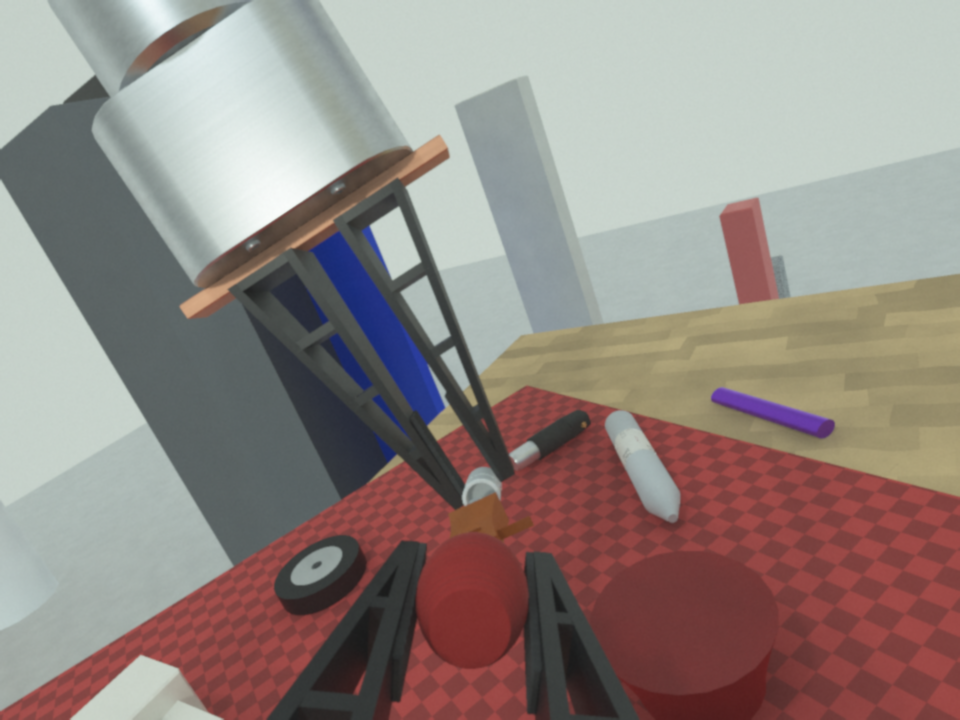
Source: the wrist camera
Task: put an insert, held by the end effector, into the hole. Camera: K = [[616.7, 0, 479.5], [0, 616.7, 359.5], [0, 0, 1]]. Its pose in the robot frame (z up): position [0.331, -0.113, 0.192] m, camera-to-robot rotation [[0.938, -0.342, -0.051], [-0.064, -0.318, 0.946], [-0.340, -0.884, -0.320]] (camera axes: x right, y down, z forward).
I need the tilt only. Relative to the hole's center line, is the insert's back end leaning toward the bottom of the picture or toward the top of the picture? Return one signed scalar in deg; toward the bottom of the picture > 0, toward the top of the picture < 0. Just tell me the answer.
1
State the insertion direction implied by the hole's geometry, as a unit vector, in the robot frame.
[0.00, 0.95, -0.32]
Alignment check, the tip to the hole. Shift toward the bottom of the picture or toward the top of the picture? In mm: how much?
Up, 1.9 mm
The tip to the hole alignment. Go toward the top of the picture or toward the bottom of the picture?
Up
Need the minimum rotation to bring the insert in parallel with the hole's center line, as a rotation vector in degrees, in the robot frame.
[-2, 0, -1]
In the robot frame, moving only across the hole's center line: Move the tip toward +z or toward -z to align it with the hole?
+z
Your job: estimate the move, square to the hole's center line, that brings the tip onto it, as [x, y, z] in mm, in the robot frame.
[0.9, 0.5, 1.6]
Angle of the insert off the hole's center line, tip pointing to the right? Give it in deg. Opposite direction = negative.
-2
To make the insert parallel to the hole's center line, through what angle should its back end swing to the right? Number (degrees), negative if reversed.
-2
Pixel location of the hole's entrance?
(481,498)
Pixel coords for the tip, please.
(479,511)
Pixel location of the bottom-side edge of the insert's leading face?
(479,524)
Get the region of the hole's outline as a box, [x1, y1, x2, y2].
[466, 482, 497, 513]
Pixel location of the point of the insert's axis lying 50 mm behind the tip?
(474,567)
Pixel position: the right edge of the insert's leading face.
(492,511)
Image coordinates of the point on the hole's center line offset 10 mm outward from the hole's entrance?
(480,505)
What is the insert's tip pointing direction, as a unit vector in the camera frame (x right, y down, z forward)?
[0.02, -0.04, 1.00]
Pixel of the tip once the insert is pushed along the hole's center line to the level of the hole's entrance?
(480,503)
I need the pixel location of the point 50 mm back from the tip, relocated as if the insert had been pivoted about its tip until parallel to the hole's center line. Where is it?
(469,562)
